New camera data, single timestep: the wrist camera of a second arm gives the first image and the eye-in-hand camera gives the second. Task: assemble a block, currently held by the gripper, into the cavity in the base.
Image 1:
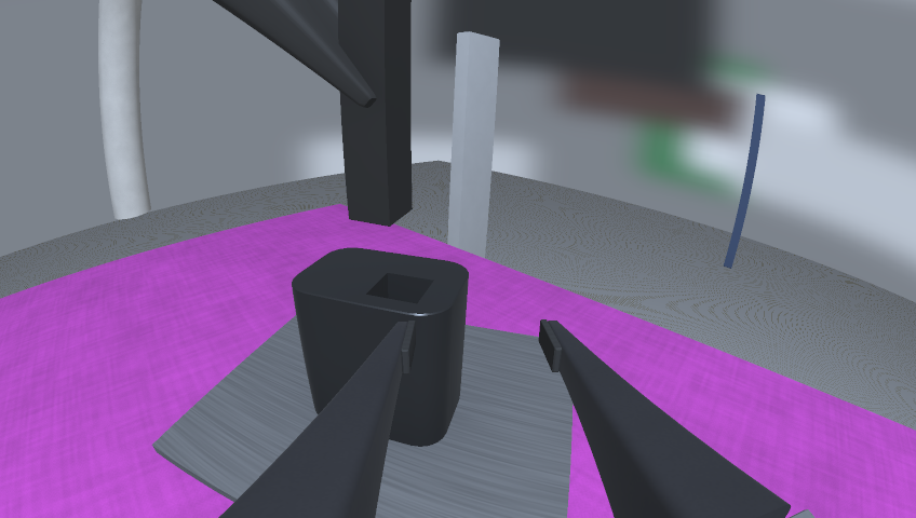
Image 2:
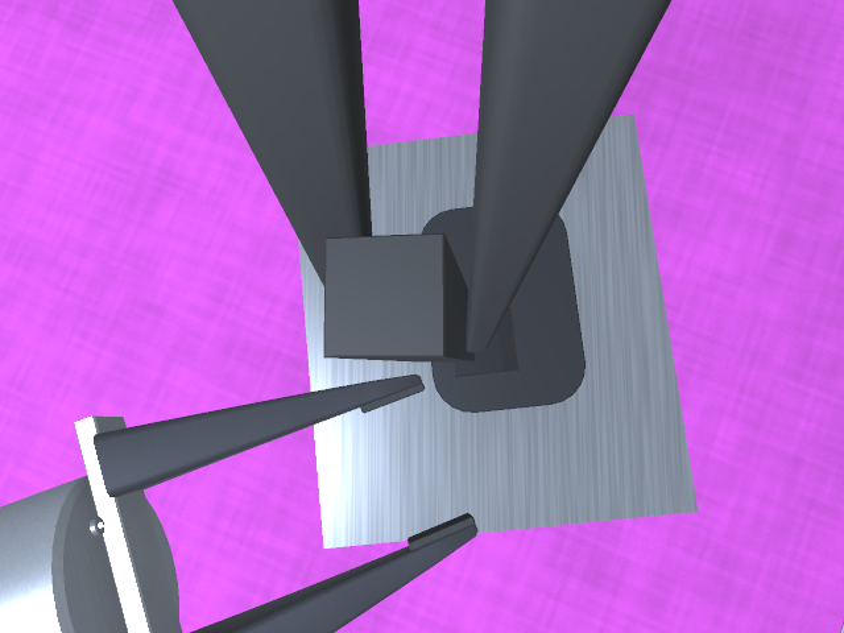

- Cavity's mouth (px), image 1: [401, 287]
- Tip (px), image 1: [381, 214]
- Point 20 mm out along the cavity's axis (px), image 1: [400, 237]
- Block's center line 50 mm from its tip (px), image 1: [375, 55]
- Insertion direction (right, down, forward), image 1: [-0.05, 0.92, 0.39]
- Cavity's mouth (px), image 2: [483, 342]
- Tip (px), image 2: [445, 332]
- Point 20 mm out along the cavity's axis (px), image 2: [488, 338]
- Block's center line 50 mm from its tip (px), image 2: [414, 314]
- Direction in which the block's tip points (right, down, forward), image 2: [0.15, 0.09, 0.98]
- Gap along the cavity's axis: 31.6 mm
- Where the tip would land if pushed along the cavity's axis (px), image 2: [444, 340]
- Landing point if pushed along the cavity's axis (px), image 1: [383, 300]
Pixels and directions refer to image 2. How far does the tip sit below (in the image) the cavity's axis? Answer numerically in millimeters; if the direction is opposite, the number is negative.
-0.6
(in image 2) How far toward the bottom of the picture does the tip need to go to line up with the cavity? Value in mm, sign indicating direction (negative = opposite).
0.6
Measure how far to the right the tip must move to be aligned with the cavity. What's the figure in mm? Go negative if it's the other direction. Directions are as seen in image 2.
12.3
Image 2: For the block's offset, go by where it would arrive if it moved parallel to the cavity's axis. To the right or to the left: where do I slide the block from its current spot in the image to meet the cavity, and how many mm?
To the right, 12.3 mm
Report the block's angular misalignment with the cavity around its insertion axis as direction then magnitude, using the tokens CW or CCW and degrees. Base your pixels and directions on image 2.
CW 6
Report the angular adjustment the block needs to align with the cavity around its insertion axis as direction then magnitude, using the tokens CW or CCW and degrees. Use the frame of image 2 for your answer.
CCW 6
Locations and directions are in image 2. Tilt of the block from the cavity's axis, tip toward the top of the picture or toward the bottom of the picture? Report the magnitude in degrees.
Up, 1°
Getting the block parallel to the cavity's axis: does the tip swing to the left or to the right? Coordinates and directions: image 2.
Left
